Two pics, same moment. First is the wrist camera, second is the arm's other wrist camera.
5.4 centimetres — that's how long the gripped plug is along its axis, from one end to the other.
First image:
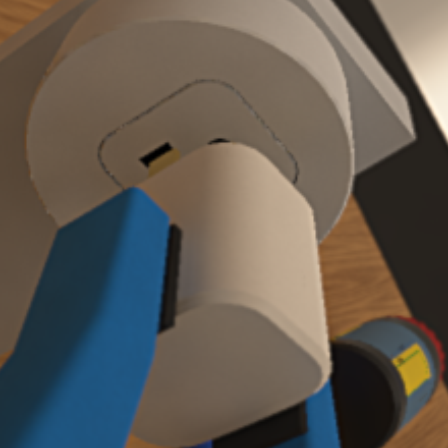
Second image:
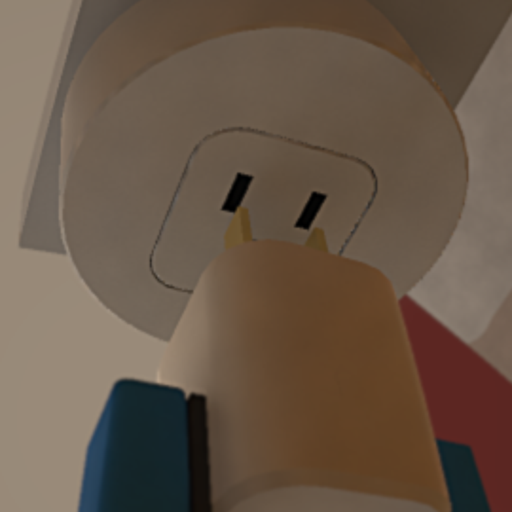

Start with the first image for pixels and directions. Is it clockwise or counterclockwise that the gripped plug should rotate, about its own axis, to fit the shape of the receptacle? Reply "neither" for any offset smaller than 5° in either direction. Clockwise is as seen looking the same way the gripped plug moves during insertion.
neither

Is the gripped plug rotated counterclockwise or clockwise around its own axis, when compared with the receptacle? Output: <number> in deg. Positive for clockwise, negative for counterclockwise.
0.0

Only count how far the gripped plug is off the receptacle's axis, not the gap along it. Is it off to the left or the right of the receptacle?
right

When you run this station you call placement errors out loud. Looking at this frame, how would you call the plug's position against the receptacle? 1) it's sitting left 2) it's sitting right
2

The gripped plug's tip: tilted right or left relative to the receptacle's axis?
Left

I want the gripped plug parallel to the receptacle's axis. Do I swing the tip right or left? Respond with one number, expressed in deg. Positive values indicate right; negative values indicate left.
+4.0

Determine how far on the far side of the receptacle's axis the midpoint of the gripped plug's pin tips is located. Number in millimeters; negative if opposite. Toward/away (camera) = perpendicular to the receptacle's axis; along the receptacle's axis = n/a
-3
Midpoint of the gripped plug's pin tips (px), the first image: (206, 165)
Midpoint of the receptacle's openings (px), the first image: (197, 165)
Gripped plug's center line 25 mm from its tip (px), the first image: (202, 252)
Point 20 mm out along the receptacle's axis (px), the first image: (185, 228)
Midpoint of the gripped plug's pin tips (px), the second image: (260, 254)
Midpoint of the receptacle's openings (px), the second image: (262, 226)
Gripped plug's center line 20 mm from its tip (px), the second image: (274, 347)
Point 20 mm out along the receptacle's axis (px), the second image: (285, 314)
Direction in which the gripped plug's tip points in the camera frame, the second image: [0.00, -0.80, 0.60]
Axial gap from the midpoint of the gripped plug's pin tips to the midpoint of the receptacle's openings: 3 mm
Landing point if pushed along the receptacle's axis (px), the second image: (257, 241)
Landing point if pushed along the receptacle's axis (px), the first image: (208, 156)
